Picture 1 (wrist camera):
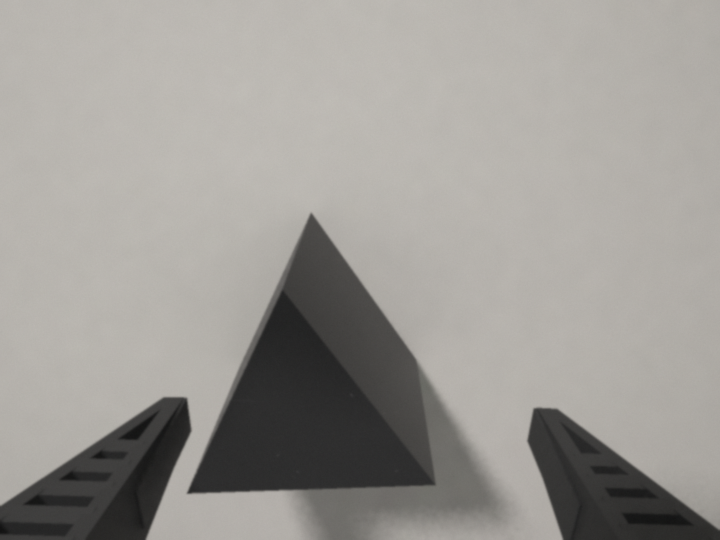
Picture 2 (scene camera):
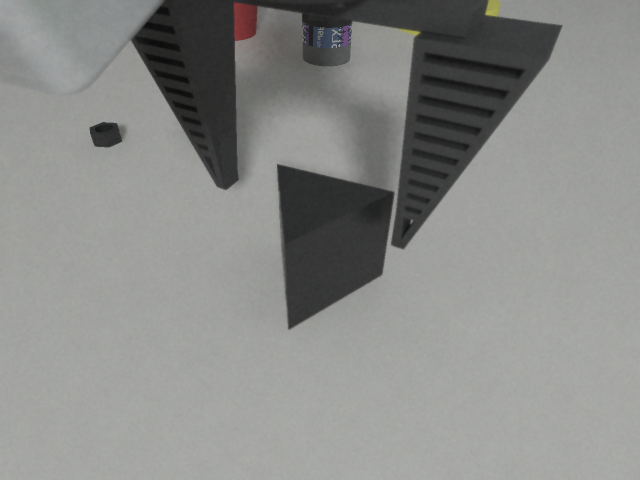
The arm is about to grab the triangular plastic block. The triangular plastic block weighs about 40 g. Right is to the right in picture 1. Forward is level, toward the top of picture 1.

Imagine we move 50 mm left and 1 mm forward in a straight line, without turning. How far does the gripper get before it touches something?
About 24 mm
